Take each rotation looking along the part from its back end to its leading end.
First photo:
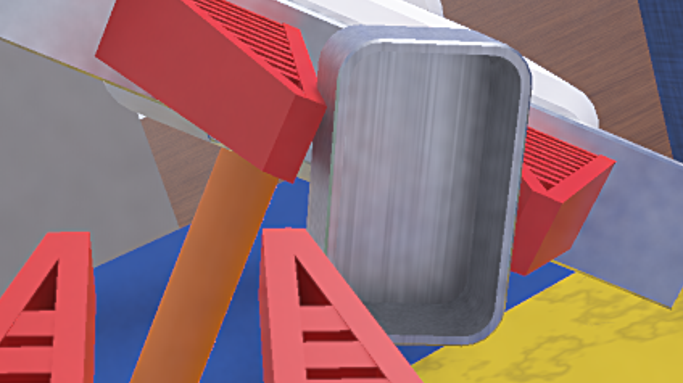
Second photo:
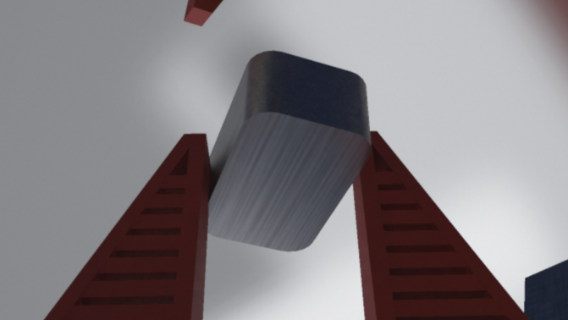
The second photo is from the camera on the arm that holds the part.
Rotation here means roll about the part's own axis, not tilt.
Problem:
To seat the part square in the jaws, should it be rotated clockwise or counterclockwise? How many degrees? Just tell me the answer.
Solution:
20° counterclockwise
